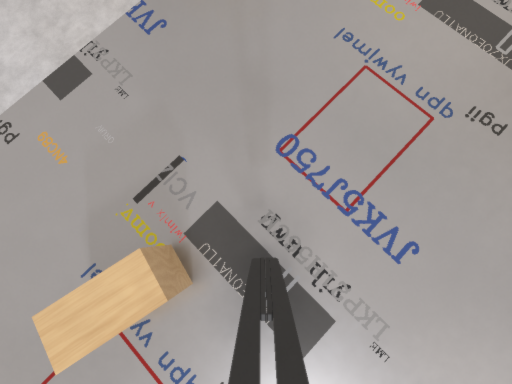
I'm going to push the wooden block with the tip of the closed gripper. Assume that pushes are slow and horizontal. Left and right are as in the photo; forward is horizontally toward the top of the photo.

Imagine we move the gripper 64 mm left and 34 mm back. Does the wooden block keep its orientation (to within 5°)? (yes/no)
yes

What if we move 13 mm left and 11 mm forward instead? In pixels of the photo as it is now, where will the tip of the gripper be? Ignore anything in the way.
[240, 239]
